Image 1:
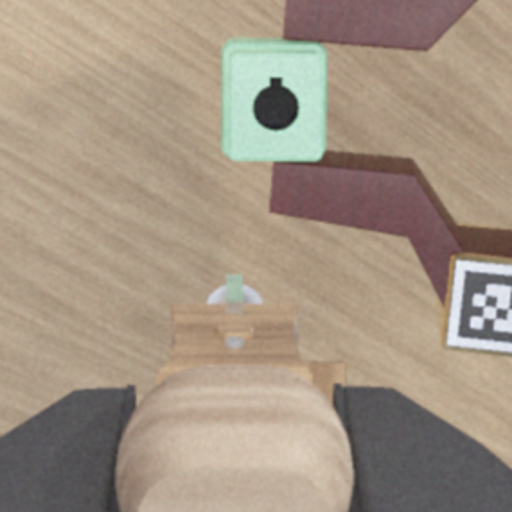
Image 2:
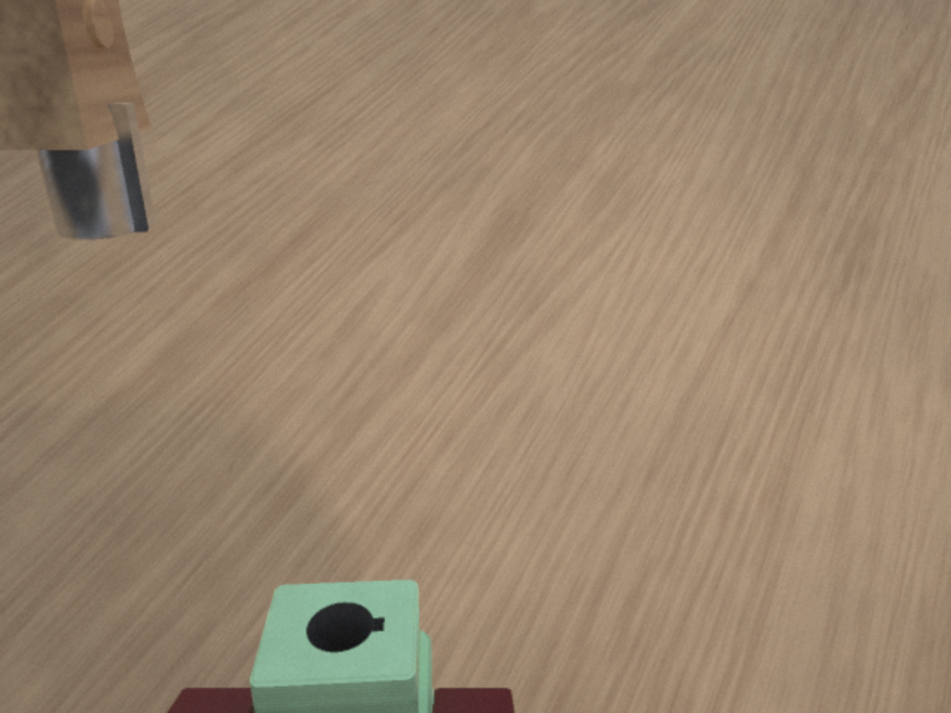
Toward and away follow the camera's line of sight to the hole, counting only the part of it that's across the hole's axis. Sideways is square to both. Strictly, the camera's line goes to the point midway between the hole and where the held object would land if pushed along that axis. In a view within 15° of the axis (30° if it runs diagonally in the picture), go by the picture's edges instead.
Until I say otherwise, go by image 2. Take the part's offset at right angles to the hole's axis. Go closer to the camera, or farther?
Closer.

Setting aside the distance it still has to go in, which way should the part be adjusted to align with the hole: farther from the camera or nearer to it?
Nearer

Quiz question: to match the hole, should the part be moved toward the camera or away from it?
Toward it

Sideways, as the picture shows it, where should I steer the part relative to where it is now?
Further right

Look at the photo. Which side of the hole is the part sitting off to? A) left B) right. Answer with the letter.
A

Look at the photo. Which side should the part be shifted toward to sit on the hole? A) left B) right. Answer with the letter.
B
